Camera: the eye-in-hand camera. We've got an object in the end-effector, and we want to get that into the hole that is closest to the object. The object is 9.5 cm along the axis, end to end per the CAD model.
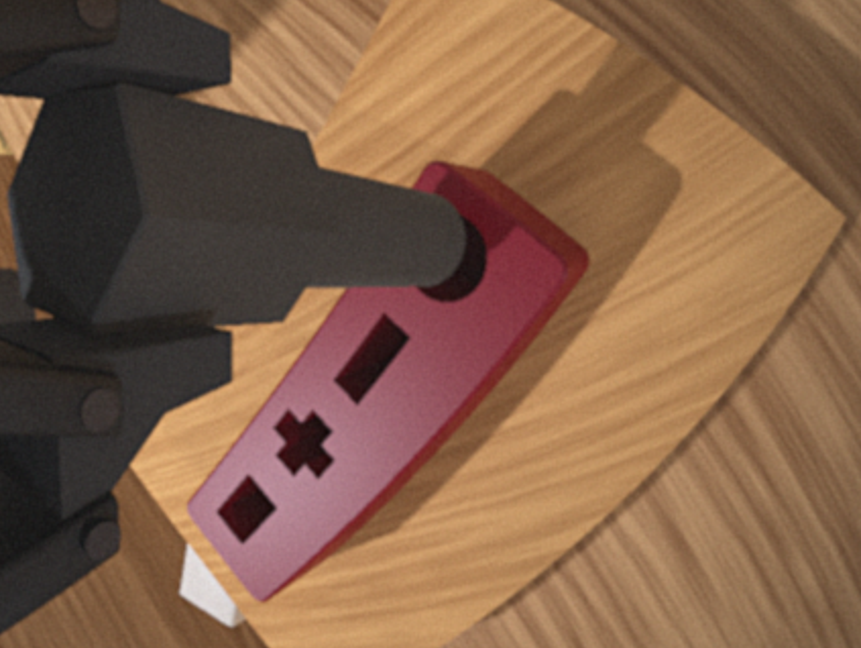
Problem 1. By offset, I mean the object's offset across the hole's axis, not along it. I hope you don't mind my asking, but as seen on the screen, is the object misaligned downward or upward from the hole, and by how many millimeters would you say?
Upward, 4.6 mm
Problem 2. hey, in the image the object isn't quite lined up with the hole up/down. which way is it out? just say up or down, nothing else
up
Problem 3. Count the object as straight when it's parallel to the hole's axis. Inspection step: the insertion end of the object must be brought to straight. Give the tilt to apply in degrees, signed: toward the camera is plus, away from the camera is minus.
-4°
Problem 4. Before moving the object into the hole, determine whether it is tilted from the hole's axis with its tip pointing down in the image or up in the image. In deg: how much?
down, 5°
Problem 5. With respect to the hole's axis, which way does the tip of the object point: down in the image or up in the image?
down
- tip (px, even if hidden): (427, 239)
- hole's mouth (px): (445, 257)
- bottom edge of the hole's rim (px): (450, 302)
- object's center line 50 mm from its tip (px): (295, 225)
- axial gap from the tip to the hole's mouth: 9.0 mm
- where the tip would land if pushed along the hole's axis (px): (440, 238)
